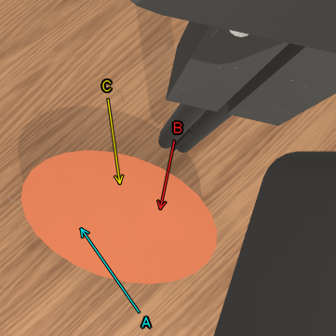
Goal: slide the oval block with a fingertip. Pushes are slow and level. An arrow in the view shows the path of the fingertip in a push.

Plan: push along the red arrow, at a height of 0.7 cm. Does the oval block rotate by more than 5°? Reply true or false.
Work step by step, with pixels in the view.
The push goes from (174, 140) to (160, 208).
In the view, it goes mostly down.
The center of mass is at (116, 215).
The push's line passes right of the center of mass.
Pushing down, right of the center of mass, turns it clockwise.
Answer: true
